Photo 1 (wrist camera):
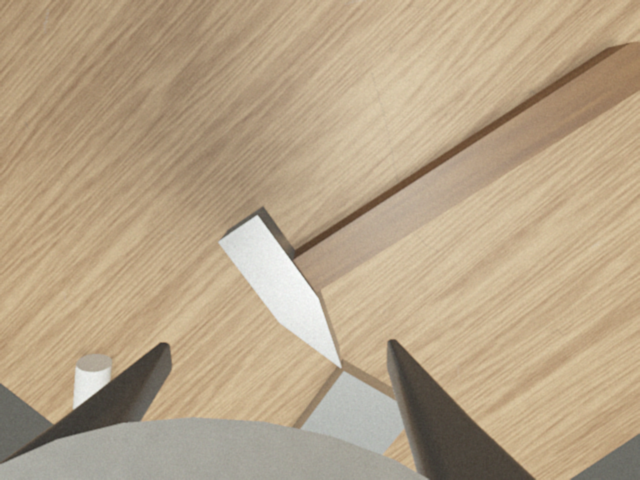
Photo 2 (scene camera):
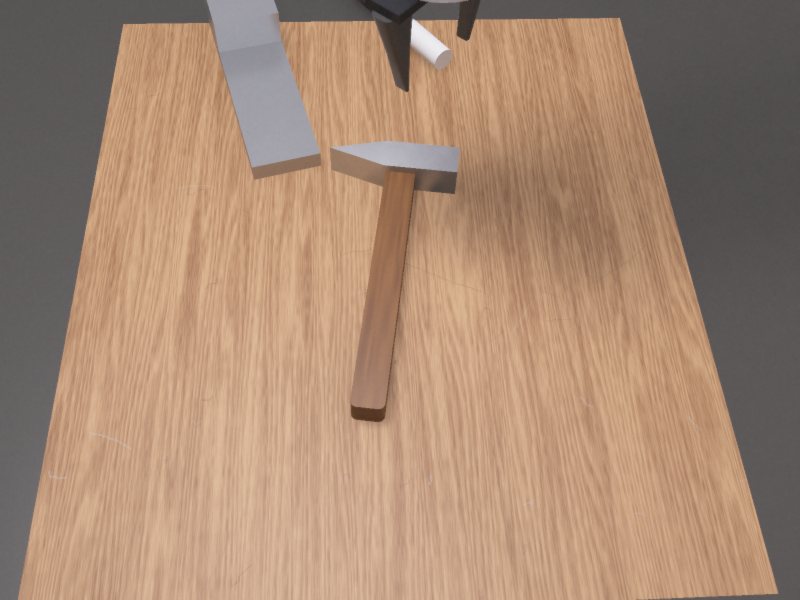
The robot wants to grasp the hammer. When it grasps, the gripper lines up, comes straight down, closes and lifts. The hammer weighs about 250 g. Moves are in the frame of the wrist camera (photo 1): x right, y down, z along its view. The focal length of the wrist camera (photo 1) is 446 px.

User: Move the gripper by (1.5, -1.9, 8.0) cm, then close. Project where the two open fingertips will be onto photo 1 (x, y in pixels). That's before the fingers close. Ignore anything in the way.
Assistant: (272, 259) and (393, 257)

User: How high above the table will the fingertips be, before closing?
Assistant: 3.1 cm

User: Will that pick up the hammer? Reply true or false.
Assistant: false
